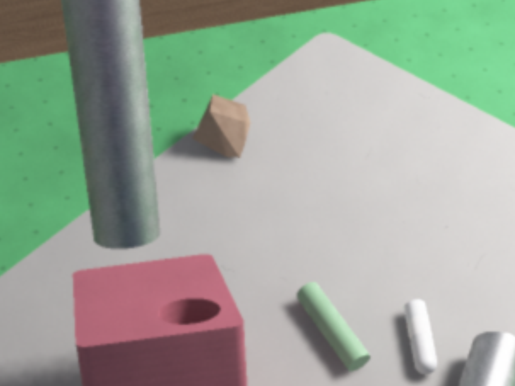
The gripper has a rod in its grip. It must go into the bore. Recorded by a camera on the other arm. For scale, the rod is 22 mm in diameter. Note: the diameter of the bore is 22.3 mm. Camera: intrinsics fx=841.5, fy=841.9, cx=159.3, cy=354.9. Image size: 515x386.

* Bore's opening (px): (189, 311)
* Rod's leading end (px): (127, 235)
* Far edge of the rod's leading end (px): (126, 223)
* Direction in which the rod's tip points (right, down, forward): [0.09, 0.86, 0.50]
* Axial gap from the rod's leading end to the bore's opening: 33.6 mm
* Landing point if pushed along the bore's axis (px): (138, 328)

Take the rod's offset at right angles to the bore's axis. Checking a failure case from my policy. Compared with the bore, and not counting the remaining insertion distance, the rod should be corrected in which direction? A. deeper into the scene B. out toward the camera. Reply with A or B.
A
